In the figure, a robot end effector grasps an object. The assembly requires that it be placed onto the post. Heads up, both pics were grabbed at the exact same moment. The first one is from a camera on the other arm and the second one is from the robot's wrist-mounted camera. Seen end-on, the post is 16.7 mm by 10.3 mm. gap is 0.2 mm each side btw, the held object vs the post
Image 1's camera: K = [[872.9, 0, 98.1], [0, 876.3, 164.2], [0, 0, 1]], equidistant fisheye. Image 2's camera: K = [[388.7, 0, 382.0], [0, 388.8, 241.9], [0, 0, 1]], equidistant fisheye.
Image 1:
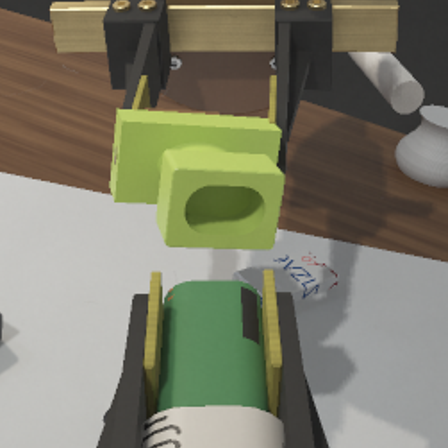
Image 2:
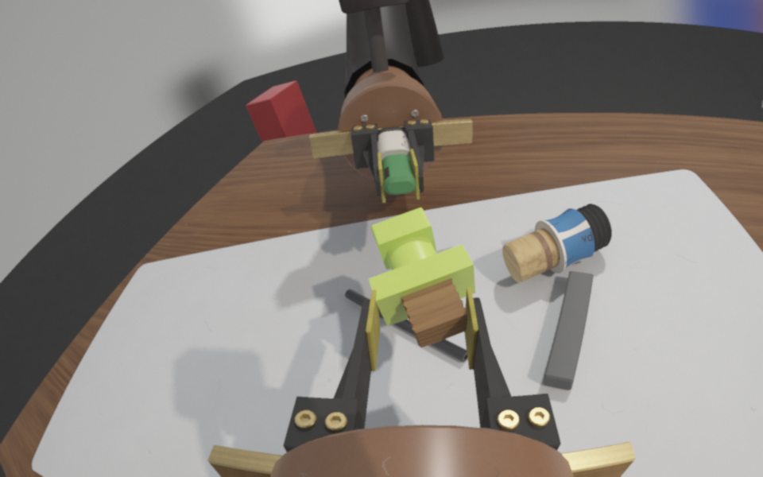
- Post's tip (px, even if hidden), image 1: (212, 296)
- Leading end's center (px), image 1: (225, 210)
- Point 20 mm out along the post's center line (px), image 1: (211, 230)
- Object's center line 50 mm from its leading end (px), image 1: (181, 138)
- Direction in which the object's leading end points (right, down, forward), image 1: [0.09, 0.32, -0.94]
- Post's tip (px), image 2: (400, 187)
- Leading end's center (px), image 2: (400, 229)
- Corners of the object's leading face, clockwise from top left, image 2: (369, 225), (421, 206), (427, 232), (379, 250)
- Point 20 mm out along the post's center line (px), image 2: (403, 207)
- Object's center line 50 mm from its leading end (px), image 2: (439, 321)
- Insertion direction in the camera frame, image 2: [-0.04, -0.58, 0.81]
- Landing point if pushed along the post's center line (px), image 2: (395, 194)
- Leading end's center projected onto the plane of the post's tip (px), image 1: (228, 313)

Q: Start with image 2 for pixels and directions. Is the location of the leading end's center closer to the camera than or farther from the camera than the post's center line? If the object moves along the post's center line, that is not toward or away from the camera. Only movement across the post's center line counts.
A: Farther

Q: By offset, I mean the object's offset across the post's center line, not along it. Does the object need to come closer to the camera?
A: Yes.

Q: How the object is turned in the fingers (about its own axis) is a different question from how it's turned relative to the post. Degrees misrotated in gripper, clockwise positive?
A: -8°

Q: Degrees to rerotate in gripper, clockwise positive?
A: +8°

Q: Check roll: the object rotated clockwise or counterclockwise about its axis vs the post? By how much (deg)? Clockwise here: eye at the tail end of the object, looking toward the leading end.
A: Counterclockwise, 10 degrees

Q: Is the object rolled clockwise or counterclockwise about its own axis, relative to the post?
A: Counterclockwise

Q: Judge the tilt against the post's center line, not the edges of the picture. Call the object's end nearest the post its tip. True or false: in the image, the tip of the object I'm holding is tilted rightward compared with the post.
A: False

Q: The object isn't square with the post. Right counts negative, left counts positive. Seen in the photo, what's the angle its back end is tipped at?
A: -11°

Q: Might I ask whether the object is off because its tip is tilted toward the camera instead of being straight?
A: Yes

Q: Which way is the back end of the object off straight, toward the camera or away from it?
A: Away from the camera, by 12°.

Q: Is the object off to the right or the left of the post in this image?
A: The left

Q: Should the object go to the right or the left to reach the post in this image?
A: The right
